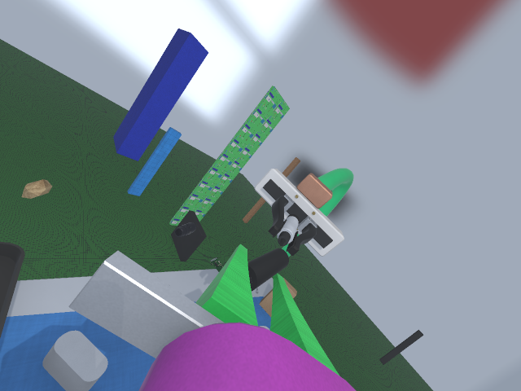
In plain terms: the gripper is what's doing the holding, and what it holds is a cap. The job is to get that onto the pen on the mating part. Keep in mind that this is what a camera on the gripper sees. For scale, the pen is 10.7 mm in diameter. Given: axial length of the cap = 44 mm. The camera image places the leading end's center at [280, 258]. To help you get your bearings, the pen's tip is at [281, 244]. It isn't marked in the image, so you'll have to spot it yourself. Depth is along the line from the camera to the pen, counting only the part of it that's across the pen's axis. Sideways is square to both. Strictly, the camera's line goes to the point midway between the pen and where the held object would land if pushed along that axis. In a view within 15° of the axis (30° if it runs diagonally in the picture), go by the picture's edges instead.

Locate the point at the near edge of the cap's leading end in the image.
[283, 249]
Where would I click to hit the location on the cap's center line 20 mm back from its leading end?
[267, 265]
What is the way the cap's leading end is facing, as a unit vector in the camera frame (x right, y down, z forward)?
[0.55, 0.00, 0.83]
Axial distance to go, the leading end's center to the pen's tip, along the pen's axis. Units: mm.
13.7 mm
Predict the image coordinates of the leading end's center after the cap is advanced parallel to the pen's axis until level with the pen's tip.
[283, 251]
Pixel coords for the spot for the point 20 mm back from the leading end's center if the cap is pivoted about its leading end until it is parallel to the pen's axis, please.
[274, 270]
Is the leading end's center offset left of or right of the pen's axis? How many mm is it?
3.8 mm right
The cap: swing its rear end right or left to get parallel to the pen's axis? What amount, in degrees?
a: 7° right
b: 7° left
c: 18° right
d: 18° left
c
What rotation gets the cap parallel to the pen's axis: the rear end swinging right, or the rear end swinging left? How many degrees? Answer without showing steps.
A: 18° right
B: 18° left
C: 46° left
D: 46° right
A
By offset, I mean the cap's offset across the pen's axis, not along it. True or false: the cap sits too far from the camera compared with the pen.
True
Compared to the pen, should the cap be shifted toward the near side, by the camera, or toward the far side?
Toward the near side, 5.0 mm.
